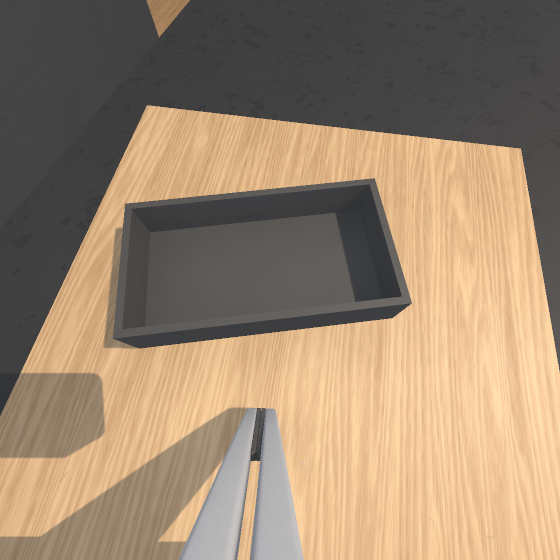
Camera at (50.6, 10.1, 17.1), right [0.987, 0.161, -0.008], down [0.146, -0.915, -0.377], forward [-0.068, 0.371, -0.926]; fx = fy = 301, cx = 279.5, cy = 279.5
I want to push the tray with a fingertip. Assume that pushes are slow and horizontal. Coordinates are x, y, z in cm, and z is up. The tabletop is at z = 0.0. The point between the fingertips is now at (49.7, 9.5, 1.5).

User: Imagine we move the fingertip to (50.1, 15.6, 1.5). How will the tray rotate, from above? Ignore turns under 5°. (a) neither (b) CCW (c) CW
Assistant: b

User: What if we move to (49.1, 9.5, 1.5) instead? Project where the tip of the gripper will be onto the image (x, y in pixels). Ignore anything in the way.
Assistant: (249, 409)
